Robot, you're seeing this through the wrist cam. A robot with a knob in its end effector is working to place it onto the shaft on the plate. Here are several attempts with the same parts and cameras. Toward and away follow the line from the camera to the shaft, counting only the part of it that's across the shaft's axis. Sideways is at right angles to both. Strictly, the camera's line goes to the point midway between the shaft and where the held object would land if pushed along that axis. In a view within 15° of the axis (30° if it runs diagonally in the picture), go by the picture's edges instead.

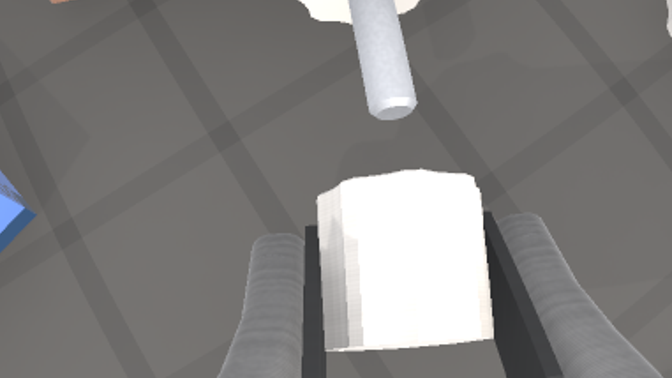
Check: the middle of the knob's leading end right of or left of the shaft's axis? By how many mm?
1.4 mm left
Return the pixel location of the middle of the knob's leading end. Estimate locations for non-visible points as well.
[399, 193]
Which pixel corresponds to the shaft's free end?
[394, 113]
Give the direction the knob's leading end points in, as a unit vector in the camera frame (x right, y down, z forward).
[-0.03, -0.95, 0.32]

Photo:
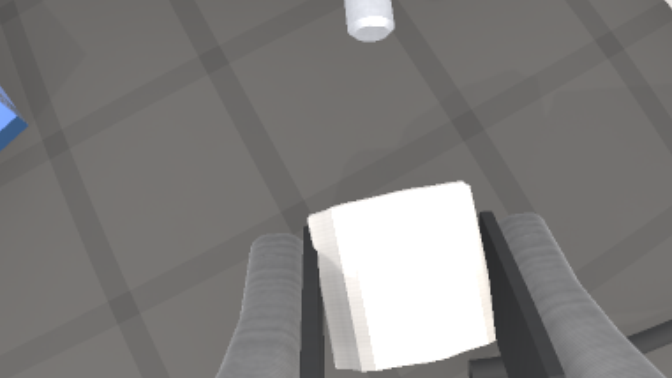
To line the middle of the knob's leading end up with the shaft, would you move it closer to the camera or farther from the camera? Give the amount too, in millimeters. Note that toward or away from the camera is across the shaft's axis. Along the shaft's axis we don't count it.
0.0 mm
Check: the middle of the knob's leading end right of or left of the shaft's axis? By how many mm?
0.0 mm
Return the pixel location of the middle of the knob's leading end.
[389, 200]
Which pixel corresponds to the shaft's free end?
[371, 33]
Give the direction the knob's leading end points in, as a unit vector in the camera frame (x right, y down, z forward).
[-0.18, -0.97, 0.18]

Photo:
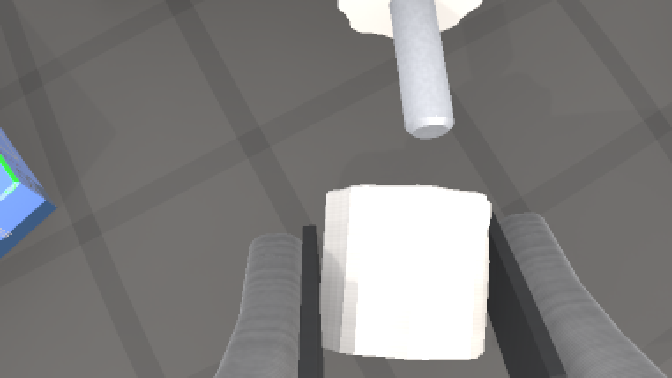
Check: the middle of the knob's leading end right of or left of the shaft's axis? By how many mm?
3.9 mm left
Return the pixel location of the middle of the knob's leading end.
[409, 197]
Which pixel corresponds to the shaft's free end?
[430, 131]
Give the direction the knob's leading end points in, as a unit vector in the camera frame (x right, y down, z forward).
[0.08, -0.98, 0.19]

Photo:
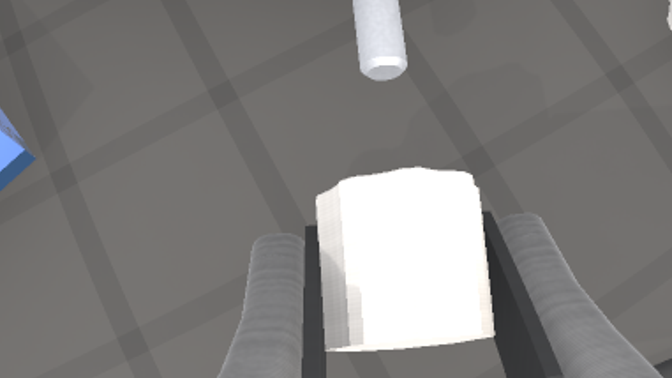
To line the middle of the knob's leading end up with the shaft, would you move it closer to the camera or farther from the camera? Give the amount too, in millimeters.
0.0 mm
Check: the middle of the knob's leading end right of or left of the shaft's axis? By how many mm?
0.0 mm
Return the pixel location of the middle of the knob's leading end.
[397, 192]
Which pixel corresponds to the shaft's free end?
[384, 72]
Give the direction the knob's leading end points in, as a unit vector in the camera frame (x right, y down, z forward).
[-0.04, -0.94, 0.34]

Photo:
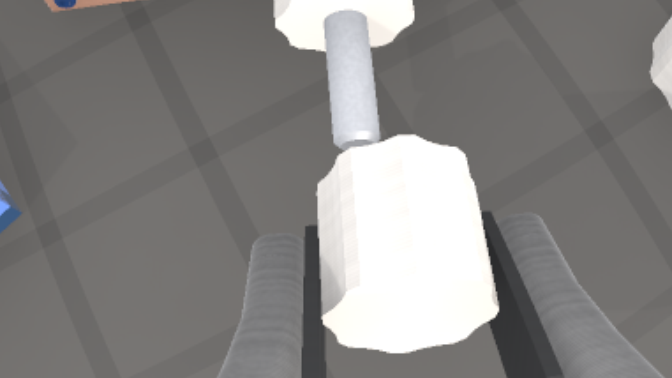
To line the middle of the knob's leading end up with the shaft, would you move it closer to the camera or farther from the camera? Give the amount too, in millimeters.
1.6 mm farther
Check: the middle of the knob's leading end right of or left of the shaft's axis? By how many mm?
5.0 mm right
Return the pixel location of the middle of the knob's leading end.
[396, 186]
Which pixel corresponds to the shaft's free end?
[357, 145]
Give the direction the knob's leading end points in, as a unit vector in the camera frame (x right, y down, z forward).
[0.01, -0.76, 0.65]

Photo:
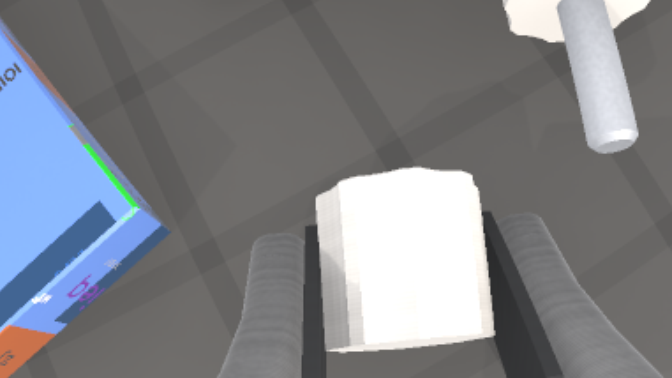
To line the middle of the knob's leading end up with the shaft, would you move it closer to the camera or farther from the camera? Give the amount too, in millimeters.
2.8 mm closer
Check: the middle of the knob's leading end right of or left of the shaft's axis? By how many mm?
29.9 mm left
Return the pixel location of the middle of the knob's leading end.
[397, 192]
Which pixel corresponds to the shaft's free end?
[614, 146]
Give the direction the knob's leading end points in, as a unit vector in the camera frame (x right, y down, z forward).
[-0.05, -0.94, 0.34]

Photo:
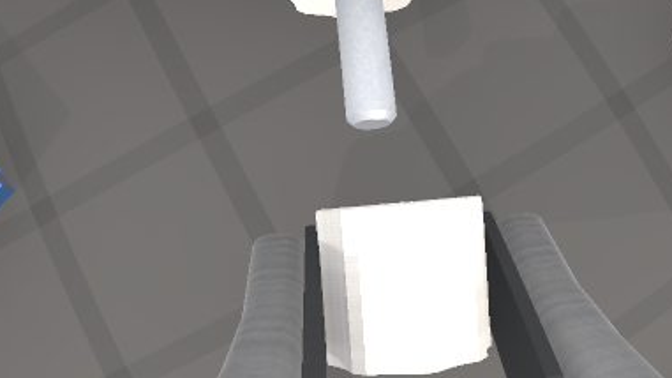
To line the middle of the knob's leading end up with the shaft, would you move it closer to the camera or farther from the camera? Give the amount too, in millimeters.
0.2 mm farther
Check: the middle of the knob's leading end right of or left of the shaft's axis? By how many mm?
2.6 mm right
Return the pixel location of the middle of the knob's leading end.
[399, 202]
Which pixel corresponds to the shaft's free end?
[372, 124]
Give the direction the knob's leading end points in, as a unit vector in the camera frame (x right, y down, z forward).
[-0.08, -0.99, 0.09]

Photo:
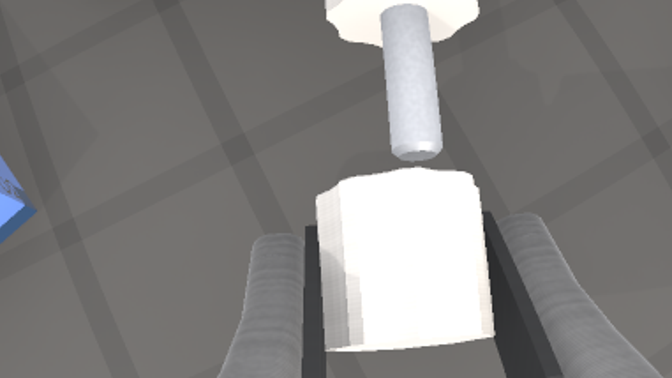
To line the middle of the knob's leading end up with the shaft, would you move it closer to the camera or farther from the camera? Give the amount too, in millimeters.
2.5 mm closer
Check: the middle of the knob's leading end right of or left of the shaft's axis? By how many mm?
3.1 mm left
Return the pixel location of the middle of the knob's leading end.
[397, 192]
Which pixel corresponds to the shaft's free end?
[417, 156]
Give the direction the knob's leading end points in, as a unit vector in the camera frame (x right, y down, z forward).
[-0.04, -0.94, 0.34]
